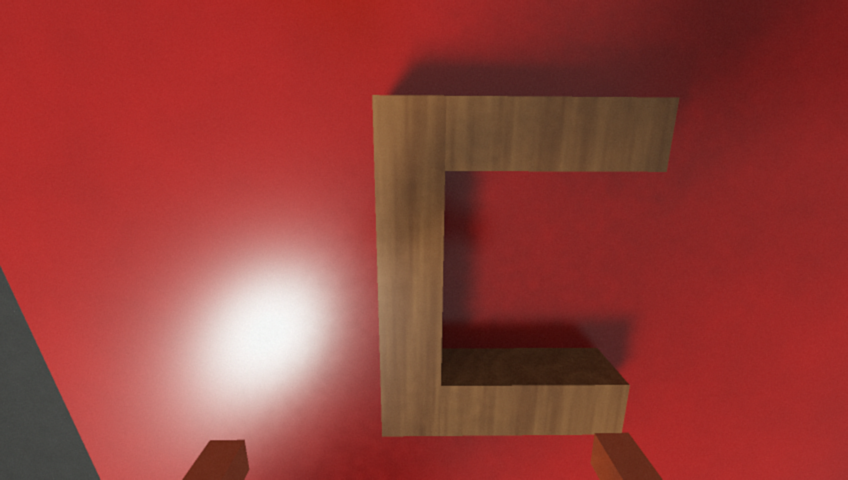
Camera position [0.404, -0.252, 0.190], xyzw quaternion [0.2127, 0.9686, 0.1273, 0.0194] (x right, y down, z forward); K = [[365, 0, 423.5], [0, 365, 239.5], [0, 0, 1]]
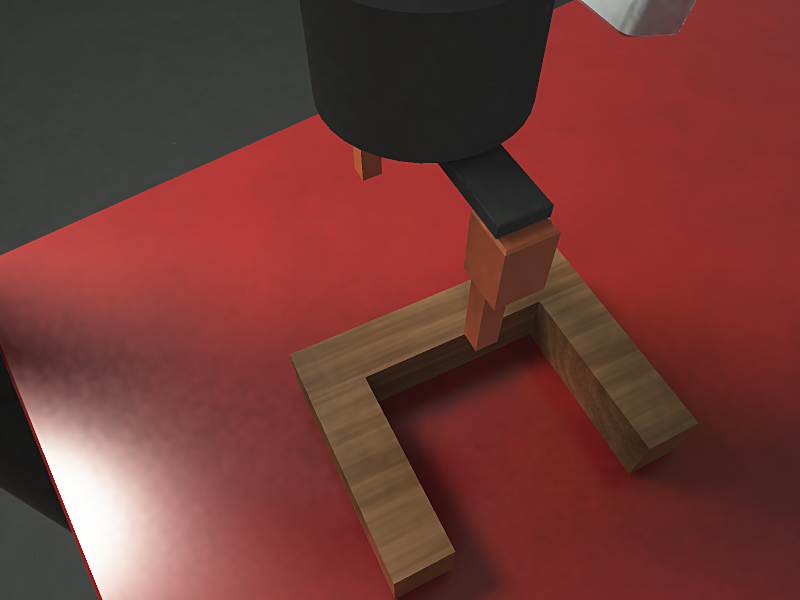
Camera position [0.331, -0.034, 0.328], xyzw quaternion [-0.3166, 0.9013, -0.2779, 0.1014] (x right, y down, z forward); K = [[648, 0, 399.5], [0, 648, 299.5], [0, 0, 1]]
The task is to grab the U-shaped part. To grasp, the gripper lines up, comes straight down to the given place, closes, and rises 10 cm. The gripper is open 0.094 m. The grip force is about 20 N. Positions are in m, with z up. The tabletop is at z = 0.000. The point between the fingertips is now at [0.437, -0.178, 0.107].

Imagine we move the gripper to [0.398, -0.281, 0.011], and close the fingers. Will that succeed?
No
